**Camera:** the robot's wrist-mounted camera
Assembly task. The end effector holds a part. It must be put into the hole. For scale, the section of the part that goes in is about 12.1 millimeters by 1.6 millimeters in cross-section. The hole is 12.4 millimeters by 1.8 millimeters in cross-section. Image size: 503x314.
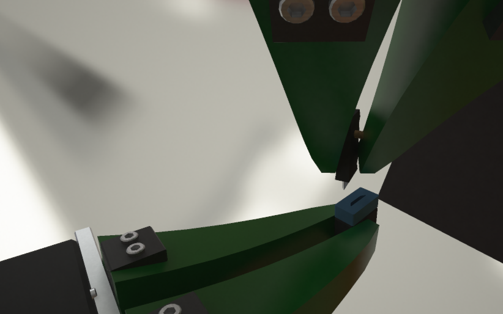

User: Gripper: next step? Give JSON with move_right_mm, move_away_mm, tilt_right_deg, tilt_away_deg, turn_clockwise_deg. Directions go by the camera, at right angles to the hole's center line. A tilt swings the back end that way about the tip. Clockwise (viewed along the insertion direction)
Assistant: {"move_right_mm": 5.7, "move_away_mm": -5.8, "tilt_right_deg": 0, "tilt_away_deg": 0, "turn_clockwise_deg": 19}
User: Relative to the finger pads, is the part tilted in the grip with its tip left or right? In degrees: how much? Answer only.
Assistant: 2.7° right
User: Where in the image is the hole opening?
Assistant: (357, 199)
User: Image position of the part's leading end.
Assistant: (346, 184)
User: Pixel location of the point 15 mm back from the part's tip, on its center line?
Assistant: (347, 157)
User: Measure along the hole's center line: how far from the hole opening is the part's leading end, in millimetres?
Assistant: 5.1 mm
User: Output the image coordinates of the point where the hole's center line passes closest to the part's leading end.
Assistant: (357, 191)
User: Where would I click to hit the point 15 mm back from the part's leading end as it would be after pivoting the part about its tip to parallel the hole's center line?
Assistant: (347, 157)
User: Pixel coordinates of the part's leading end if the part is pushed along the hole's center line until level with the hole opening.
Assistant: (345, 192)
